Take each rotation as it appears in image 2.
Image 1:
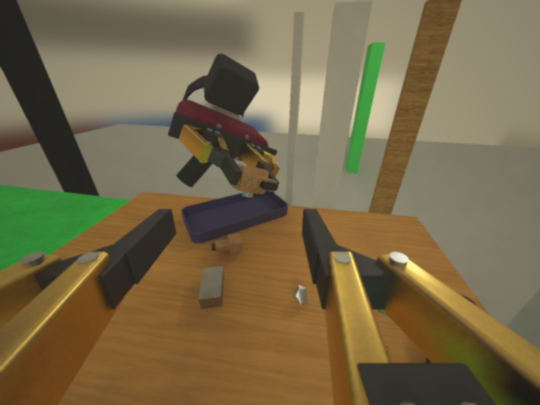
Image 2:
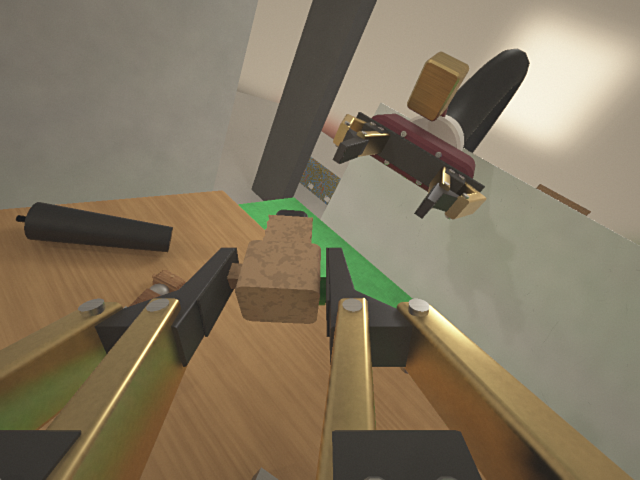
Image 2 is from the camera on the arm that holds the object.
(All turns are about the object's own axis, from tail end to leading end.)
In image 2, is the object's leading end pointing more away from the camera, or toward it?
away

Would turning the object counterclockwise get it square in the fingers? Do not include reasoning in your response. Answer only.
yes

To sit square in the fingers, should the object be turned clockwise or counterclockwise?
counterclockwise
